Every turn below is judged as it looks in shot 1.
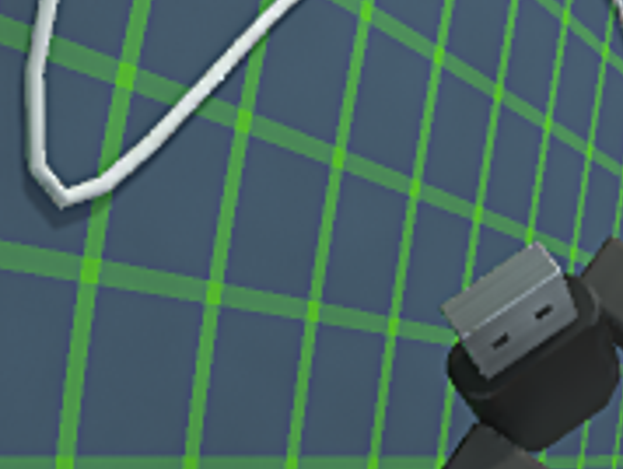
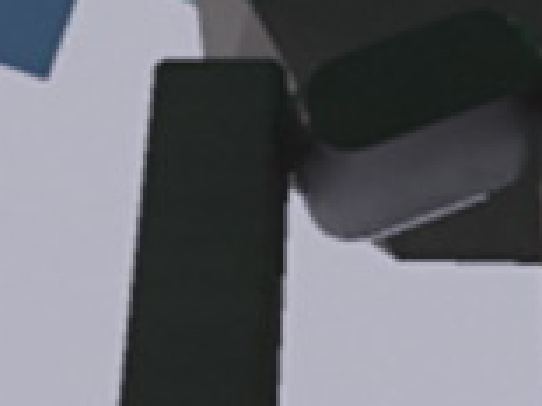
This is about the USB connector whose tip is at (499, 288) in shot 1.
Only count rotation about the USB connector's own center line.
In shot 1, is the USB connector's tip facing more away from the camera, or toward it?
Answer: toward

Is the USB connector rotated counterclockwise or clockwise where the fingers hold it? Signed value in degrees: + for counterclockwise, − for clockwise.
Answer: -21
